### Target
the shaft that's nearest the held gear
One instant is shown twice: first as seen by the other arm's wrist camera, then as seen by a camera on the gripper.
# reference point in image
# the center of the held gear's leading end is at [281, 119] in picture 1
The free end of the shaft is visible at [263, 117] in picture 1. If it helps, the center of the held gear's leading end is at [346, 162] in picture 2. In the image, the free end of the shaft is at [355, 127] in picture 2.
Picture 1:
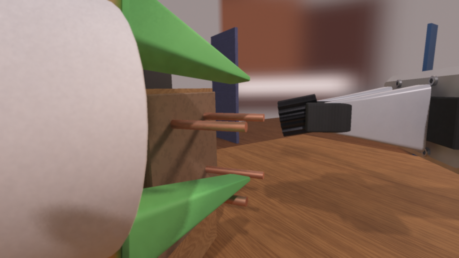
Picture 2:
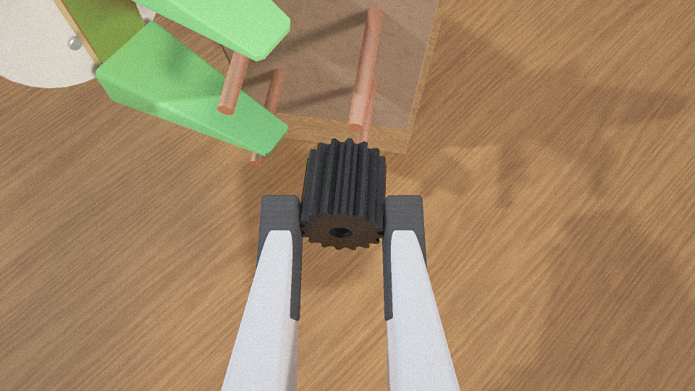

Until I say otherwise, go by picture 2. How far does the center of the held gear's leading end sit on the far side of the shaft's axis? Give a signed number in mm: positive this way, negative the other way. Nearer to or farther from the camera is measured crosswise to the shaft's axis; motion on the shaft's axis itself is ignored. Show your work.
Picture 2: leading end at [346, 162], shaft at [355, 127]
Picture 1: leading end at [281, 119], shaft at [263, 117]
Let g be the gap along the axis, d the offset away from picture 2's camera, and s the offset to the right in picture 2
s ≈ -0.8 mm
In picture 2 it looks 10.2 mm out along the axis: 0.88 g + 0.47 d = 10.2
In picture 1 it looks 0.6 mm across the axis (down is positive): 1.0 d - 0.04 s = 0.6
Solving: g = 11.3 mm, d = 0.6 mm
So: 0.6

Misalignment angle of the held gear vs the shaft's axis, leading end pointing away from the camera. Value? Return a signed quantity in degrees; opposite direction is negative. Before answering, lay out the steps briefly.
If it were straight, the held gear would be seen about 67° from end-on
It's seen about 55° from end-on
Its rear end leans 67 - 55 = 12° nearer to the camera, so its leading end points further from the camera
So: 12

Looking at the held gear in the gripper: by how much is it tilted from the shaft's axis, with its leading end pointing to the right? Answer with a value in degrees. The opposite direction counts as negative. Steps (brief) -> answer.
Leading end at [346, 162]
20 mm back along its center line: [341, 224]
If it were straight, that would be at [335, 229]
The difference has a component of 5.2 px to the right
At about 3.74 px/mm, that's 5.2 / 3.74 = 1.4 mm
Its rear end leans asin(1.4 / 20) = 4° that way, so its leading end points to the left
So: -4
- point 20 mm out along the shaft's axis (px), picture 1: [295, 118]
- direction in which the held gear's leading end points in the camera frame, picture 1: [-0.94, 0.17, 0.30]
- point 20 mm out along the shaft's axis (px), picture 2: [344, 190]
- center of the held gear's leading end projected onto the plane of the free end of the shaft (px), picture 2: [352, 128]
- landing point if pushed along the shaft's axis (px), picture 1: [263, 118]

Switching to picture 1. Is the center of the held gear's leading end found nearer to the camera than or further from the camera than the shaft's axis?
nearer

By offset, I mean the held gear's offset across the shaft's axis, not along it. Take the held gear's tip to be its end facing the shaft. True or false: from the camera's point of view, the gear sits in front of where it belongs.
True
